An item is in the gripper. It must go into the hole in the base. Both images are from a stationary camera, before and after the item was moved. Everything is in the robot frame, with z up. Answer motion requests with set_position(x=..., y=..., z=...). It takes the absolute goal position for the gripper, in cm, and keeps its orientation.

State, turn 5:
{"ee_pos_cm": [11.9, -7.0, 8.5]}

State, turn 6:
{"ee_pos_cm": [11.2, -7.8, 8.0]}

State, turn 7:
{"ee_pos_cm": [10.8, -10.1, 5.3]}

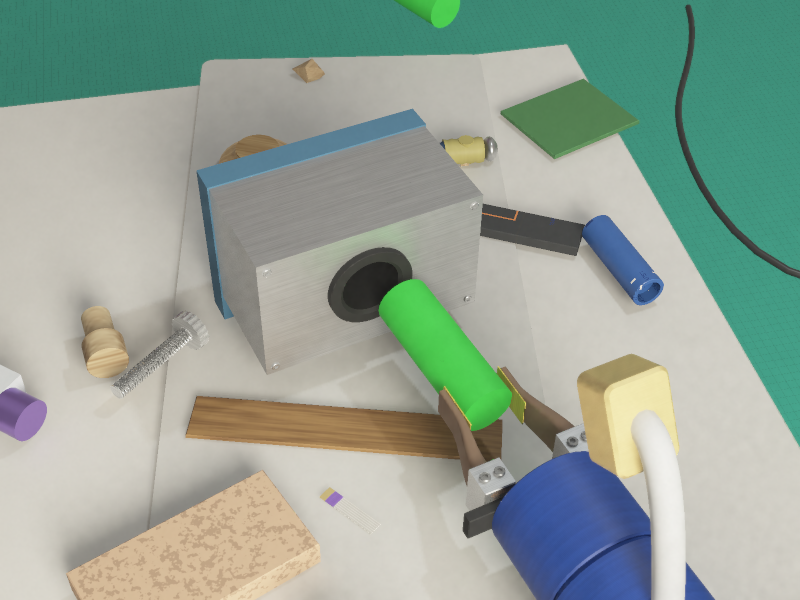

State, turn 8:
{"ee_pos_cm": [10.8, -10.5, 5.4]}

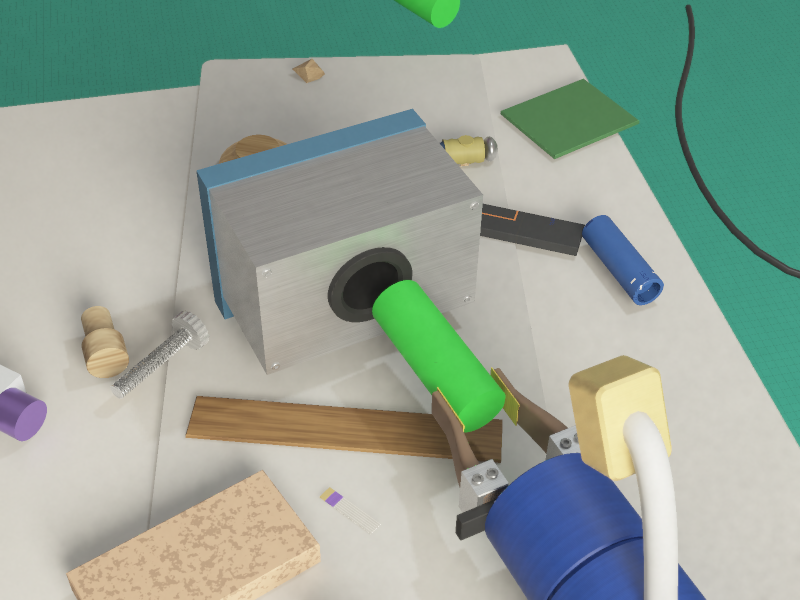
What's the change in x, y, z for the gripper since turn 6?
[-0.4, -2.7, -2.6]

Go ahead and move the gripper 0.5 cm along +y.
set_position(x=10.8, y=-10.0, z=5.4)
